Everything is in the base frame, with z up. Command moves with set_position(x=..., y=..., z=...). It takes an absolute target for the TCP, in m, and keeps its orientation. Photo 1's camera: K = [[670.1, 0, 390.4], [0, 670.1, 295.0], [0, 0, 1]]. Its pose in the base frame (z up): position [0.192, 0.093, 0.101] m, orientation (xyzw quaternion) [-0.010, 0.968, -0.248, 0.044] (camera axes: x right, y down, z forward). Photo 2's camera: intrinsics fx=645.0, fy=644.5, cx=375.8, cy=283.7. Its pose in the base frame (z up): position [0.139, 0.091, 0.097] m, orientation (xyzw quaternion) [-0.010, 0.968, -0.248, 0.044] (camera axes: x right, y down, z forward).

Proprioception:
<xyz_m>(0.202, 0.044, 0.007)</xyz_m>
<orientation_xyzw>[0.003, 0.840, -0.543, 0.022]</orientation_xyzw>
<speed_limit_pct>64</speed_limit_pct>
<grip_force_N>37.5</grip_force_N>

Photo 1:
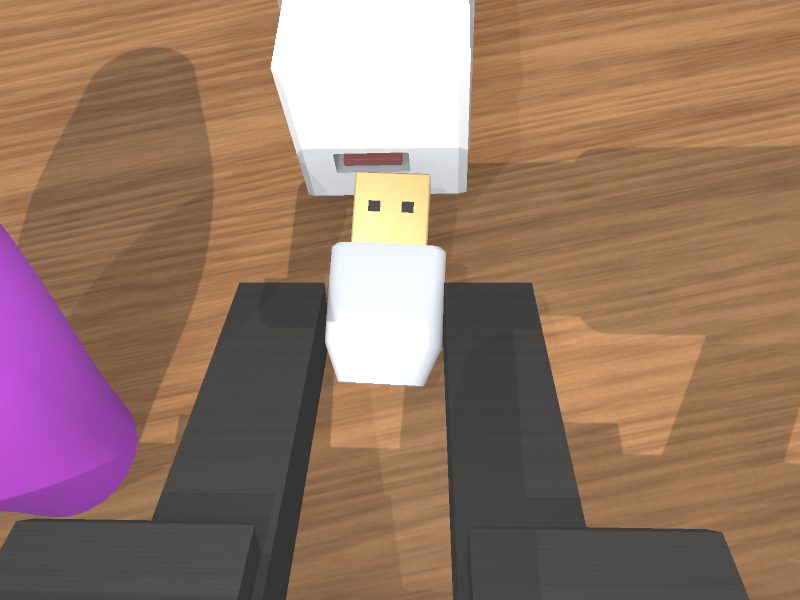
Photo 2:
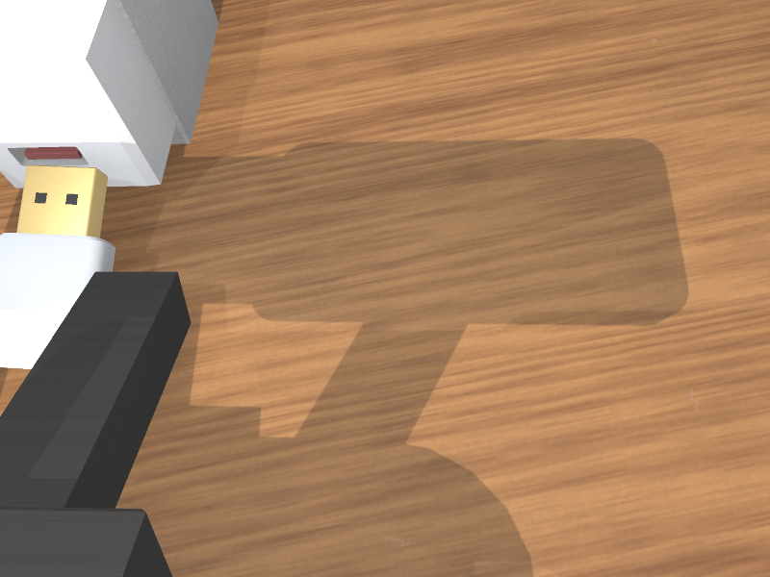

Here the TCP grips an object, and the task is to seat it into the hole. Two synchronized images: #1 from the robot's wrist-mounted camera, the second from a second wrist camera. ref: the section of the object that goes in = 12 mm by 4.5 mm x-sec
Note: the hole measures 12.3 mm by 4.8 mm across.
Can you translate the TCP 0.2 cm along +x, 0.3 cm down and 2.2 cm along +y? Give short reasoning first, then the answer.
Now at (0.202, 0.044, 0.007)
Move by (0.002, 0.022, -0.003)
x: 0.202 + 0.002 = 0.204
y: 0.044 + 0.022 = 0.066
z: 0.007 - 0.003 = 0.004
So: set_position(x=0.204, y=0.066, z=0.004)
